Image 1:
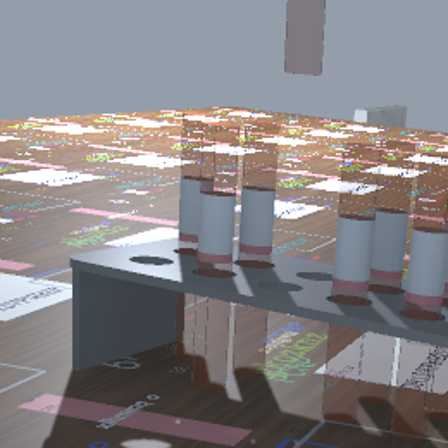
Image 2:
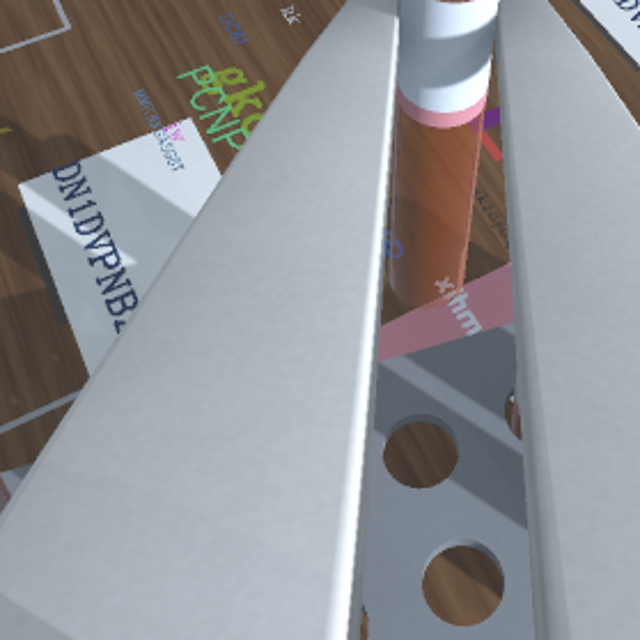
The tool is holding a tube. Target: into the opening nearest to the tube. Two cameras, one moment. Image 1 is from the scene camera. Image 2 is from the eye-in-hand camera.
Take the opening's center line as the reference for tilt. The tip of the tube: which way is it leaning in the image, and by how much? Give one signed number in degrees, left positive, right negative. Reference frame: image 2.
2°

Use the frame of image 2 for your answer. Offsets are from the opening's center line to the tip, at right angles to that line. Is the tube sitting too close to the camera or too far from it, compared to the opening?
Too close

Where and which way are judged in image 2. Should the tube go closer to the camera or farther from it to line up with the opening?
Farther

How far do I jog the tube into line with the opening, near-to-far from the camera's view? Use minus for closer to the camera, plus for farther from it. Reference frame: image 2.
+4 mm
